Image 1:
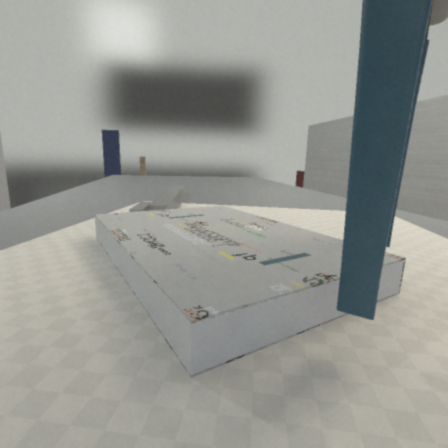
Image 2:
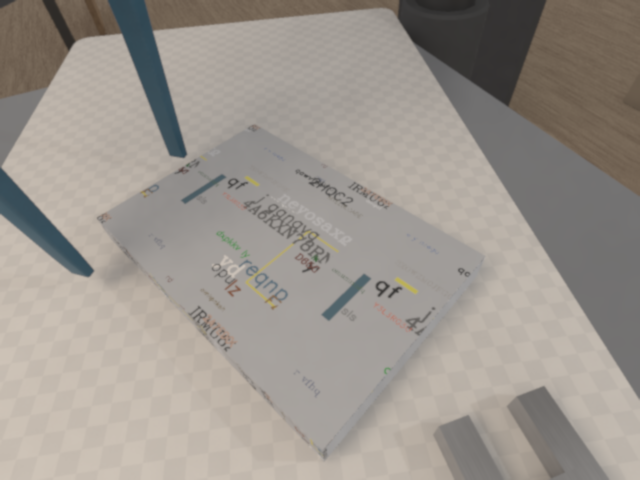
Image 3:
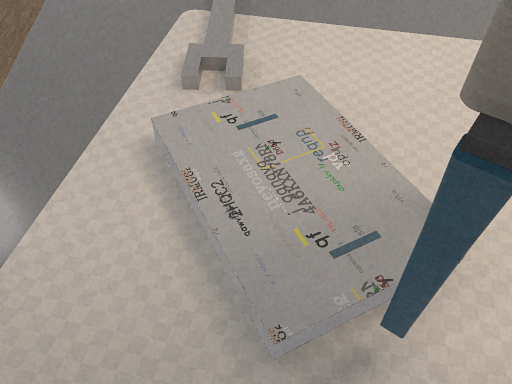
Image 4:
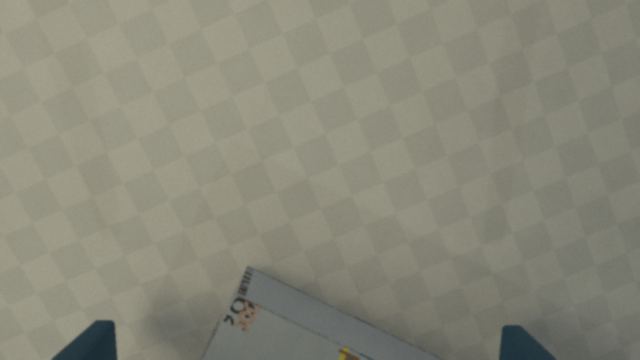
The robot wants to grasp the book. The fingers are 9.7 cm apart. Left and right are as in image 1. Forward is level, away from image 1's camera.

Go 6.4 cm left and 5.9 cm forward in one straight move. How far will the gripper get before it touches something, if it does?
About 1.2 cm
